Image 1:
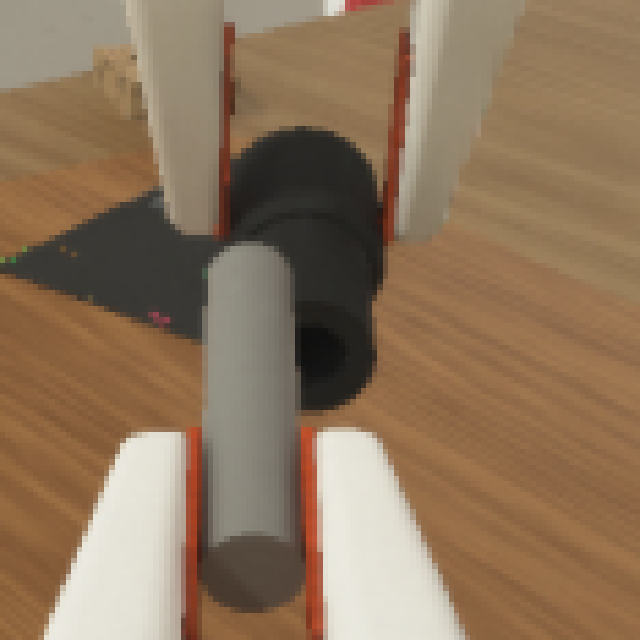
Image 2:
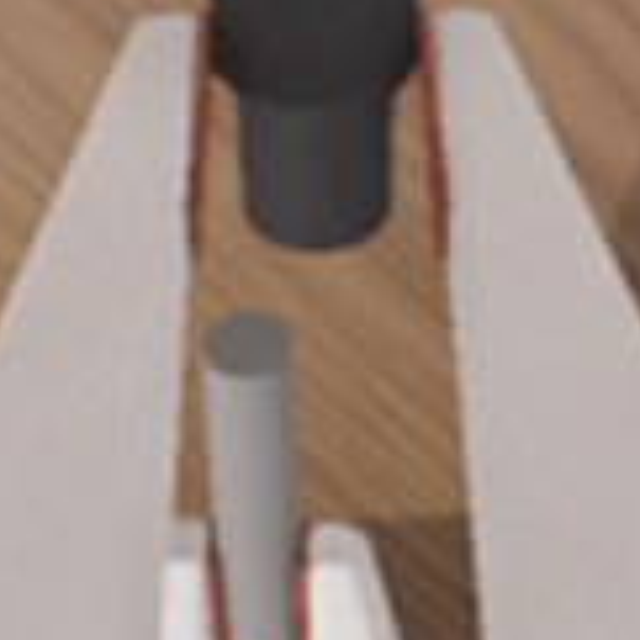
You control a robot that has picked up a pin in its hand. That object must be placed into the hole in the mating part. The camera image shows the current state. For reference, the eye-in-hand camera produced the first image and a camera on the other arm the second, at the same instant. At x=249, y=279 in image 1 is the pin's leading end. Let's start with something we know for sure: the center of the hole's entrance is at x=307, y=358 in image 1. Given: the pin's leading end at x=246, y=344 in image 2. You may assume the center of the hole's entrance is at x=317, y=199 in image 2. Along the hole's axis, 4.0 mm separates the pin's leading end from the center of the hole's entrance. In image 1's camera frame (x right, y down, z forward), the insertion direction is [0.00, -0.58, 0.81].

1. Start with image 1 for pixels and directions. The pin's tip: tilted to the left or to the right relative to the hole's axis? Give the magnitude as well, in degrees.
Left, 1 deg
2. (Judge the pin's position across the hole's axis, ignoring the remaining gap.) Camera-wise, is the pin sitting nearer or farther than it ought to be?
nearer
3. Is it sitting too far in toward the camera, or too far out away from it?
Too far in toward the camera
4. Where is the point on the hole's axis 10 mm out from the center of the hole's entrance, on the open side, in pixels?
x=310, y=439
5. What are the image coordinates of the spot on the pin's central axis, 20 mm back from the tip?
x=251, y=454
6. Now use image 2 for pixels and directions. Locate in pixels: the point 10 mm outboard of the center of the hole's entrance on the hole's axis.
x=318, y=301
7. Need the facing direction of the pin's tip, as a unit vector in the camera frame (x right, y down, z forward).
[-0.02, -0.83, -0.55]
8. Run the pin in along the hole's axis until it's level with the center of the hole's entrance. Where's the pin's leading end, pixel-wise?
x=244, y=302
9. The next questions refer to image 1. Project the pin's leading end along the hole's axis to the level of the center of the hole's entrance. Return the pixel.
x=250, y=250
